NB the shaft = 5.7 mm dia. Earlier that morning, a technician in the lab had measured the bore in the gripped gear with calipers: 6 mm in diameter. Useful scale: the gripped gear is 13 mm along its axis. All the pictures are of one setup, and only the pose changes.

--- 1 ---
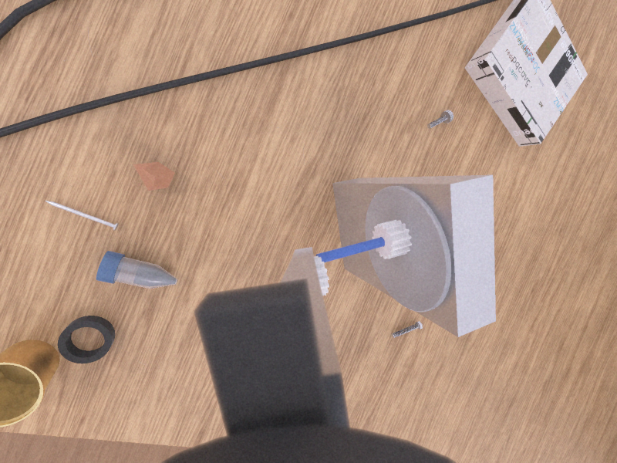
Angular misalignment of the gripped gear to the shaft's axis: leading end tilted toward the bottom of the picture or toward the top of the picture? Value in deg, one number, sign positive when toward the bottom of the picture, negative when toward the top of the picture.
4
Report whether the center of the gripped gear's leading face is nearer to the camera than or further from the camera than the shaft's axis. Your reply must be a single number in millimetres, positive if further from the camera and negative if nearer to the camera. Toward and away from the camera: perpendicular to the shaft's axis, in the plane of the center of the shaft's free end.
-0.7
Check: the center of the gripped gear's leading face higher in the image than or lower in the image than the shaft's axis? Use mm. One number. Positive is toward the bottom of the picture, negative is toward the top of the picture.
9.1
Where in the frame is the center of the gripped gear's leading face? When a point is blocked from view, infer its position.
(321, 275)
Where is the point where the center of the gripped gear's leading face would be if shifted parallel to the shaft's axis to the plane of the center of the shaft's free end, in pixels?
(322, 274)

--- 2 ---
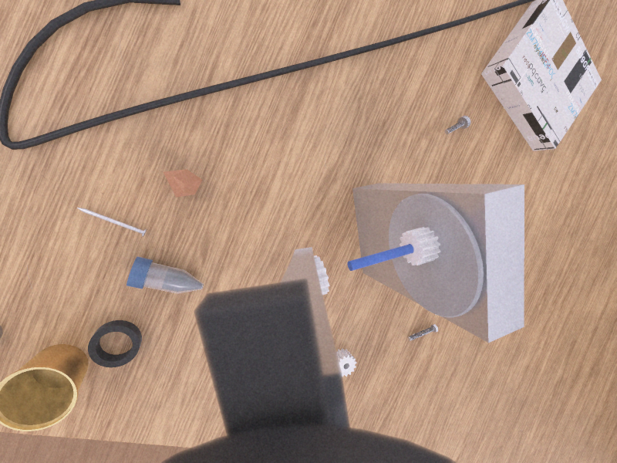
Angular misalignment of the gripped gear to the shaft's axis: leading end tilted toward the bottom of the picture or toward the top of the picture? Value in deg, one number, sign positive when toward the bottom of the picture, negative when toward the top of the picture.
0
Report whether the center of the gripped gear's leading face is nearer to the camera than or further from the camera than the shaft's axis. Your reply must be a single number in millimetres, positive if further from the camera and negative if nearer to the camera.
0.0
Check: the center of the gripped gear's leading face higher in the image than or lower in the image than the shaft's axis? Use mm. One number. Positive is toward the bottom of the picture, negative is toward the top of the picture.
0.0
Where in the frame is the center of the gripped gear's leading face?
(321, 274)
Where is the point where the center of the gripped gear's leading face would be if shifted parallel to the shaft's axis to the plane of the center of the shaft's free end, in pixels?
(349, 266)

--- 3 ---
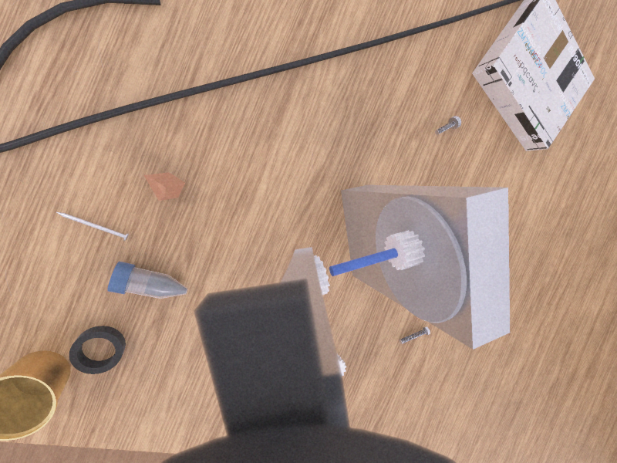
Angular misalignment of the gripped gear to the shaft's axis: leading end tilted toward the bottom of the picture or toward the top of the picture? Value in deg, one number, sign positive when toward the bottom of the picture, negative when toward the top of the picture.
0
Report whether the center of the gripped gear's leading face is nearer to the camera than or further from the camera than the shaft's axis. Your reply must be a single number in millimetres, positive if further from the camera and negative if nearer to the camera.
0.1
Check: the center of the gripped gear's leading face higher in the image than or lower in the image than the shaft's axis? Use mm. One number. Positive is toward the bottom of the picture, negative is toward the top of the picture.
0.0
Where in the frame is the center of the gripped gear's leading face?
(321, 274)
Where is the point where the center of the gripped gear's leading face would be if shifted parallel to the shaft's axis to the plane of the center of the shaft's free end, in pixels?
(331, 271)

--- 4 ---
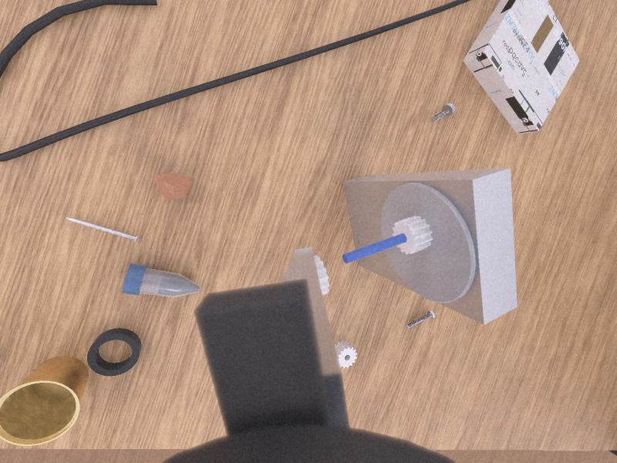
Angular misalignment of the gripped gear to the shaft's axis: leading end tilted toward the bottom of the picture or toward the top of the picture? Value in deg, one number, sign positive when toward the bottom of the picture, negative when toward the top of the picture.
4
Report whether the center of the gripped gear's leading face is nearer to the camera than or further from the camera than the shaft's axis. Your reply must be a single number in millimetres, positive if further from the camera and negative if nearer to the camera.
-1.2
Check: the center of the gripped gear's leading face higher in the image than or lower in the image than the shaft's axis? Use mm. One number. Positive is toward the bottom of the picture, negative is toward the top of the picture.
3.6
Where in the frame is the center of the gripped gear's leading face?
(321, 274)
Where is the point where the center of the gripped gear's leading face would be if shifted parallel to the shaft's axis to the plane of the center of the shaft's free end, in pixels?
(347, 264)

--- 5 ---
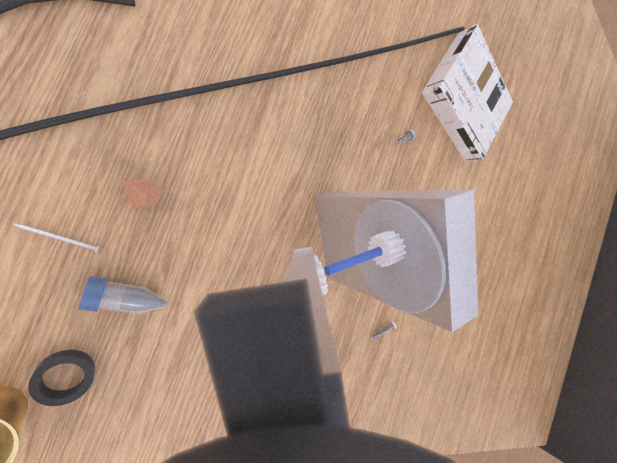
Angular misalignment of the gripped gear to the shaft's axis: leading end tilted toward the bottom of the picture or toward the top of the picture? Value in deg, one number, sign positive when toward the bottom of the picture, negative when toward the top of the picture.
4
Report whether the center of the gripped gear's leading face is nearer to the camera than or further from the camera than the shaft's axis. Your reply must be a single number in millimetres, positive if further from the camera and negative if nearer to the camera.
-8.6
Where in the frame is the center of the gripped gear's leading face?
(321, 274)
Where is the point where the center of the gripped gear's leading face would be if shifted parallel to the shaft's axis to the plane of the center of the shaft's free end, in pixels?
(334, 269)

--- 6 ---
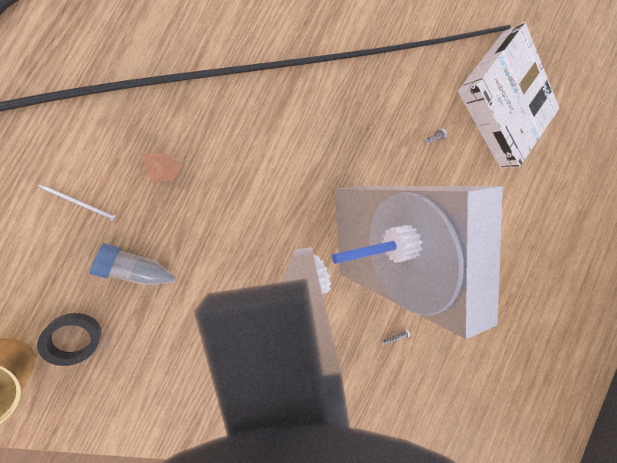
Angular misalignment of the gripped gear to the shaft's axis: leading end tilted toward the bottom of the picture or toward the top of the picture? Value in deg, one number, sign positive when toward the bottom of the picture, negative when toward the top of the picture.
-6
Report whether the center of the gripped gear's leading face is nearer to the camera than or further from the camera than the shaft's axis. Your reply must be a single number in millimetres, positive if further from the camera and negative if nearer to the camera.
2.2
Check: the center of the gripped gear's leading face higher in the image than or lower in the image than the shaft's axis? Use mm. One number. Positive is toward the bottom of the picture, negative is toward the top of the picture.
6.1
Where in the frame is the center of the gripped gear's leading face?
(320, 273)
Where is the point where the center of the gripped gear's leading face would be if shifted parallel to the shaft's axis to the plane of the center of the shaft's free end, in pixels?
(335, 269)

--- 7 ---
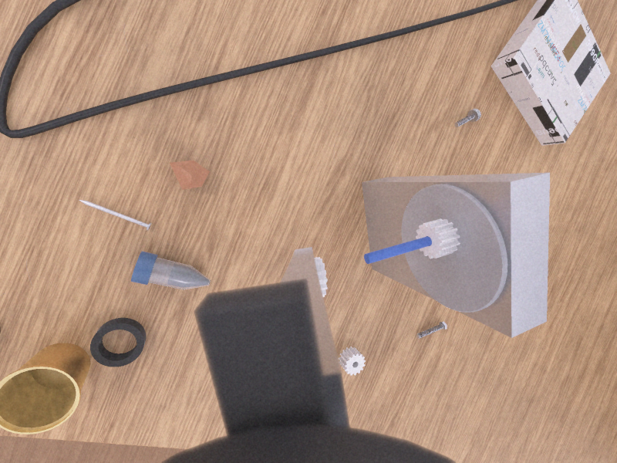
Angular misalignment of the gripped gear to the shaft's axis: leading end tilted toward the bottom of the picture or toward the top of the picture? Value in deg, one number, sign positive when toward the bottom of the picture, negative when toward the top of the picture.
10
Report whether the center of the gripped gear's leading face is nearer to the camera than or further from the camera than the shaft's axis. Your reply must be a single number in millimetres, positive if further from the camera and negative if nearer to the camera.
9.7
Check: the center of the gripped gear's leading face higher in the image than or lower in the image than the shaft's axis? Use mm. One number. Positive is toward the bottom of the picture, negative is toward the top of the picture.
2.4
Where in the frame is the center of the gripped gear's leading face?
(321, 276)
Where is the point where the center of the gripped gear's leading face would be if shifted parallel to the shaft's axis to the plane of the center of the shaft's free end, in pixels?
(360, 265)

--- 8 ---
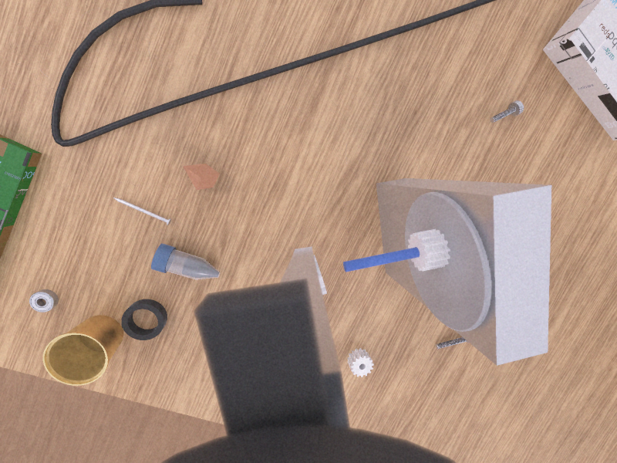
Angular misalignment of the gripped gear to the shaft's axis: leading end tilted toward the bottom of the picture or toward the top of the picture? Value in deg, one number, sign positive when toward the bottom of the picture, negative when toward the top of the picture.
-6
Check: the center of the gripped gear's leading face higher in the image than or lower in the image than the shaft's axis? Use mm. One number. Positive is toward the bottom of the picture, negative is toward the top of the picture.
1.2
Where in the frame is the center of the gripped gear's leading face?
(320, 274)
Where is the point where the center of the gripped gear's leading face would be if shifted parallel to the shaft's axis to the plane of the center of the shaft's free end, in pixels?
(344, 269)
